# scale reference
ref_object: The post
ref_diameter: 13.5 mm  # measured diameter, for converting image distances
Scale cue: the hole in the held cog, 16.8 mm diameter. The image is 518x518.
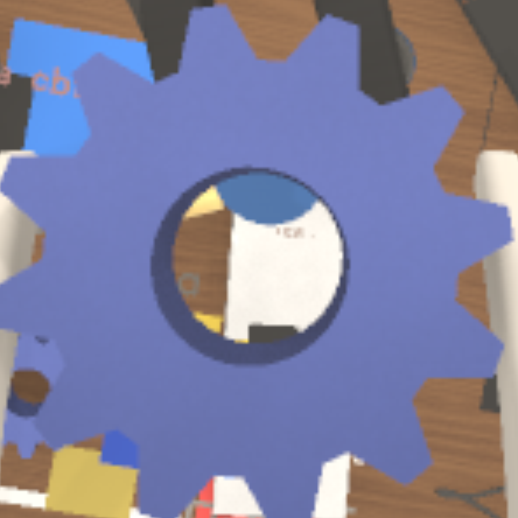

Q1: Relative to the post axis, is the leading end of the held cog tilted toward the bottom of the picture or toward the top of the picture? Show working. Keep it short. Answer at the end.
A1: Leading end at (257, 258)
10 mm back along its center line: (253, 262)
If it were straight, that would be at (237, 285)
The difference has a component of 22.5 px toward the top of the picture
At about 10.67 px/mm, that's 22.5 / 10.67 = 2.1 mm
Its back end leans asin(2.1 / 10) = 12° that way, so its leading end points toward the bottom of the picture
So: Down
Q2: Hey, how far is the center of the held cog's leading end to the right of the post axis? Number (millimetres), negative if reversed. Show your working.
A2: Leading end at (257, 258), post at (268, 166)
Gap along the axis ≈ 15.8 mm
Pushed straight on, it lands at (284, 223)
Its miss has a component of 15.4 px to the right
Scale that way ≈ 8.83 px/mm
Offset = 15.4 / 8.83 = 1.7 mm
So: 1.7
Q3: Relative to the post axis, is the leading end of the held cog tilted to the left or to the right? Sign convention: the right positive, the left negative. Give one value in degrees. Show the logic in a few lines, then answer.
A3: Leading end at (257, 258)
10 mm back along its center line: (253, 262)
If it were straight, that would be at (237, 285)
The difference has a component of 16.1 px to the right
At about 10.78 px/mm, that's 16.1 / 10.78 = 1.5 mm
Its back end leans asin(1.5 / 10) = 9° that way, so its leading end points to the left
So: -9
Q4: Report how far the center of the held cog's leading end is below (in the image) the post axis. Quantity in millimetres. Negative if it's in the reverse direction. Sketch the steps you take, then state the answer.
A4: Leading end at (257, 258), post at (268, 166)
Gap along the axis ≈ 15.8 mm
Pushed straight on, it lands at (284, 223)
Its miss has a component of 56.9 px toward the bottom of the picture
Scale that way ≈ 8.8 px/mm
Offset = 56.9 / 8.8 = 6.5 mm
So: 6.5
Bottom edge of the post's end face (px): (268, 225)
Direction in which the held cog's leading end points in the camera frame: [0.00, 0.07, 1.00]
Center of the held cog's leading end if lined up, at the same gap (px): (239, 193)
